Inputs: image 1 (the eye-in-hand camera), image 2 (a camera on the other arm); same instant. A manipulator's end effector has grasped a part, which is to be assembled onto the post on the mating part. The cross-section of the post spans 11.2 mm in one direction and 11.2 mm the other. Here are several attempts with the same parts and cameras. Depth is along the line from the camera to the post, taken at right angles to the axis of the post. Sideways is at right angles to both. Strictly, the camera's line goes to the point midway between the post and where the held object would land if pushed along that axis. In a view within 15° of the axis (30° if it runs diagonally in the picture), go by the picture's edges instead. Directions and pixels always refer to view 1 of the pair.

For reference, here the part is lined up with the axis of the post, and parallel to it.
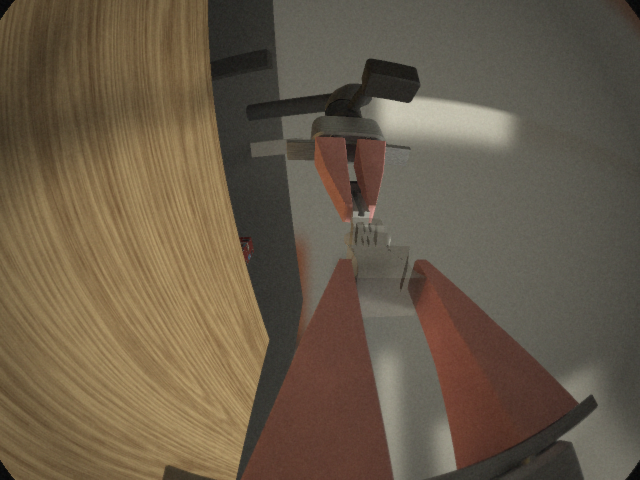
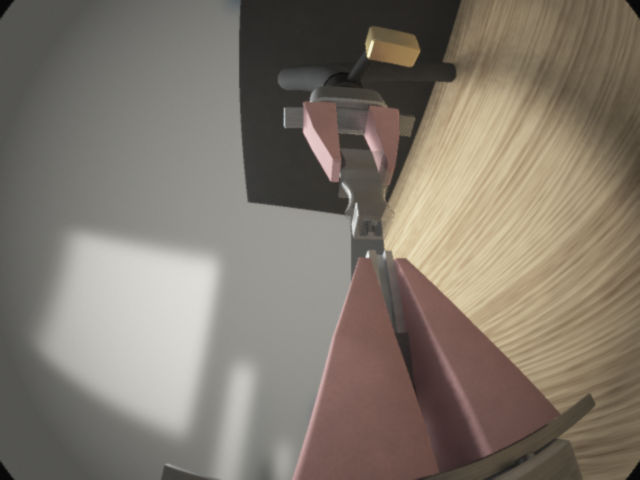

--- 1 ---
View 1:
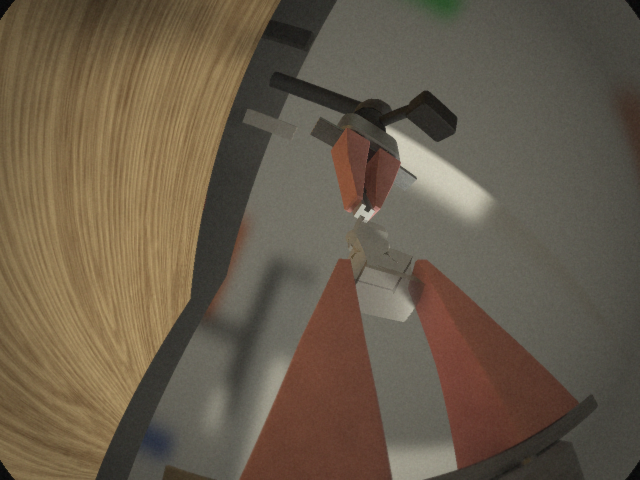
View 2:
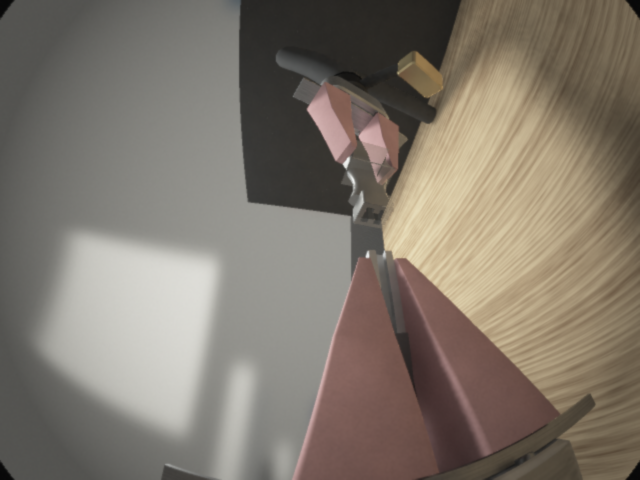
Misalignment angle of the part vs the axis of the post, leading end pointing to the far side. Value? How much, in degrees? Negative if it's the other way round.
3
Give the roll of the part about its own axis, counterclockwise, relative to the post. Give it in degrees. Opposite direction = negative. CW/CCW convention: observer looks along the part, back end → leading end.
10
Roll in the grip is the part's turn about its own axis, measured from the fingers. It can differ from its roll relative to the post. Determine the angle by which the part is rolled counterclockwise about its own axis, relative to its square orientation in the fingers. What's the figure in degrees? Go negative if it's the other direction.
-17
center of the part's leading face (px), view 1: (365, 234)
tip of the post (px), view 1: (364, 213)
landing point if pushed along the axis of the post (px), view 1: (359, 215)
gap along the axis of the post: 29.2 mm

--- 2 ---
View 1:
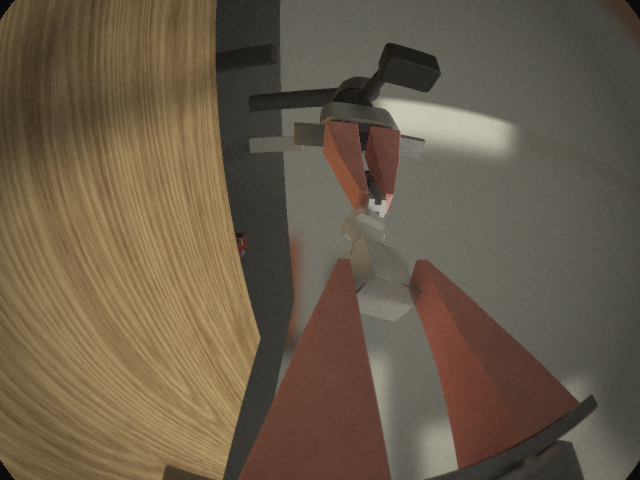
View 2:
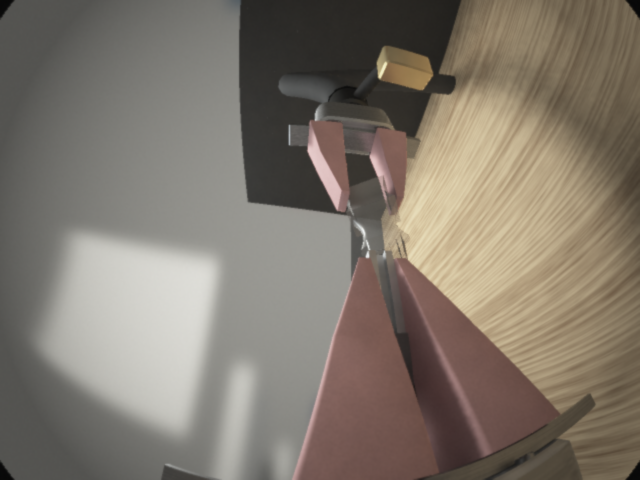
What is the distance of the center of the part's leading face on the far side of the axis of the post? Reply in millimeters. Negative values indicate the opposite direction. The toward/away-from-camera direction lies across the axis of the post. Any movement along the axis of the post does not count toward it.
1.5
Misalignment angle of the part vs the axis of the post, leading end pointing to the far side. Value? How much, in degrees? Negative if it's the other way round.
-10
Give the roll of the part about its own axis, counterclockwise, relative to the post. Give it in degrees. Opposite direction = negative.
-25
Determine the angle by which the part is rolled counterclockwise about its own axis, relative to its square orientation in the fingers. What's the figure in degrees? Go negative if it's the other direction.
-28
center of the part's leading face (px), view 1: (361, 221)
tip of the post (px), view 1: (376, 208)
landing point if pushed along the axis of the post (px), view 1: (360, 218)
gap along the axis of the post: 4.1 mm

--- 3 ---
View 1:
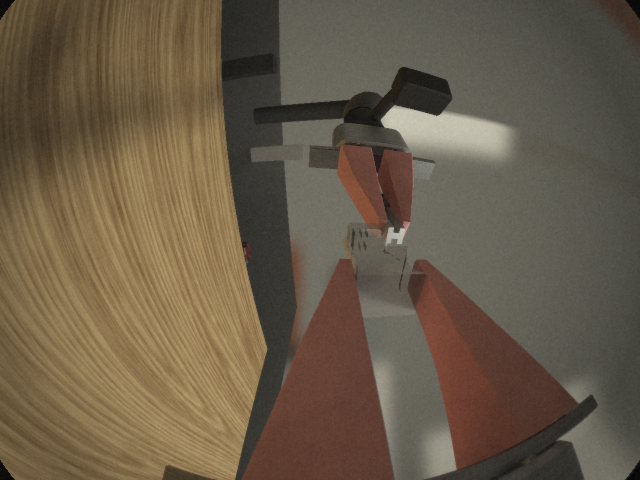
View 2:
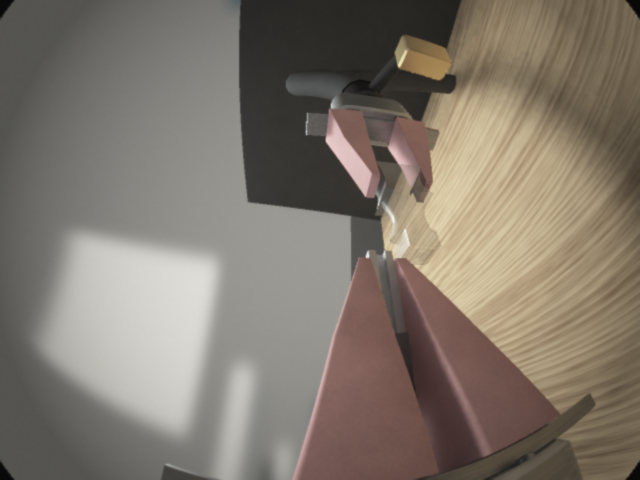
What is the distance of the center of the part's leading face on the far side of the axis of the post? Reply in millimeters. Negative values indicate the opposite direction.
-11.4
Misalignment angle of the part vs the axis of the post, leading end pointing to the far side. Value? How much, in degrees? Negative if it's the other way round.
1
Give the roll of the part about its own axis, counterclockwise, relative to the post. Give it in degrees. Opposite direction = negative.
2
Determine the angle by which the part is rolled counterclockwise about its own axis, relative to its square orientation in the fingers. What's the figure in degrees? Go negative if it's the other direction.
0
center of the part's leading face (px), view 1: (361, 236)
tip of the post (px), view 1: (395, 235)
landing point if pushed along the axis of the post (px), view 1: (360, 235)
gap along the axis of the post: 2.0 mm

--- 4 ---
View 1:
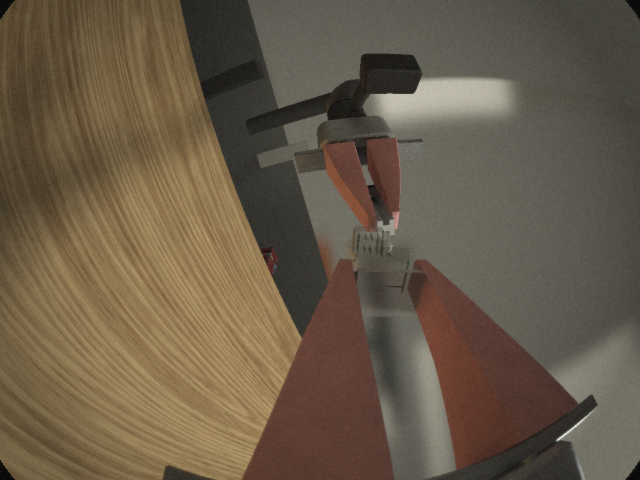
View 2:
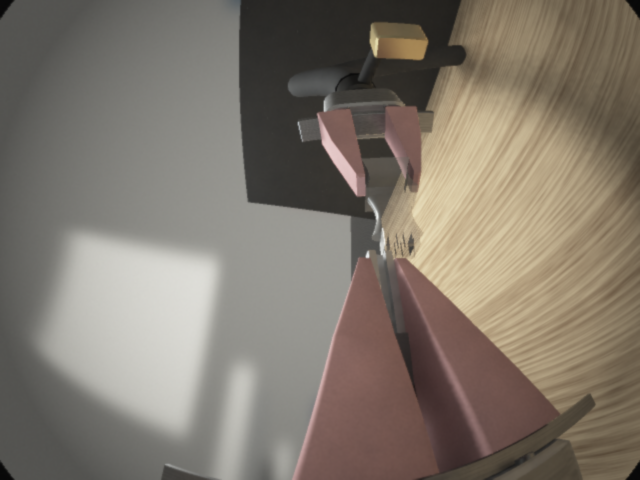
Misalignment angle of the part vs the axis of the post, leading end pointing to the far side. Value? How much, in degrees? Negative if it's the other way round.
7
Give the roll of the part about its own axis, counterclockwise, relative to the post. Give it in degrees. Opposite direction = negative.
-10
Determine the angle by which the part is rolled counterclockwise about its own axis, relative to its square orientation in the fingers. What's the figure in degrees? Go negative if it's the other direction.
0
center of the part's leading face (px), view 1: (366, 240)
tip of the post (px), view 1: (386, 228)
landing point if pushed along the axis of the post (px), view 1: (365, 235)
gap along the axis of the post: 5.5 mm

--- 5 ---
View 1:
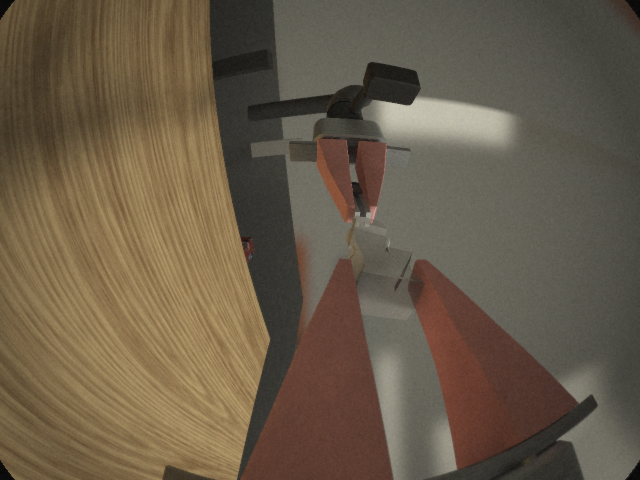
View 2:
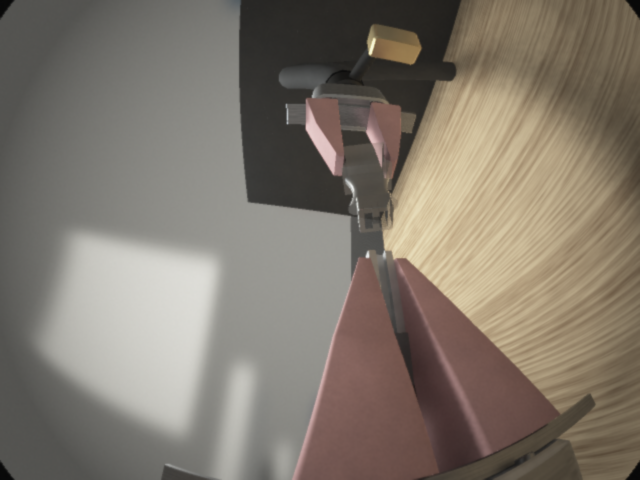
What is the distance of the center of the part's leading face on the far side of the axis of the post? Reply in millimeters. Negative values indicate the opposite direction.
-2.8
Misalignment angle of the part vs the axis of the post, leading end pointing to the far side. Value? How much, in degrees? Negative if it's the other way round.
0
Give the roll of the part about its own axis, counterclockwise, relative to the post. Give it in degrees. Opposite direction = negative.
-13
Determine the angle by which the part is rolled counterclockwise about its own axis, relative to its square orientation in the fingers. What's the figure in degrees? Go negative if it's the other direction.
-13
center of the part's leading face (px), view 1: (365, 231)
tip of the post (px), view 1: (362, 219)
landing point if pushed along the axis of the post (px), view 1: (359, 216)
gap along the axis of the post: 21.5 mm
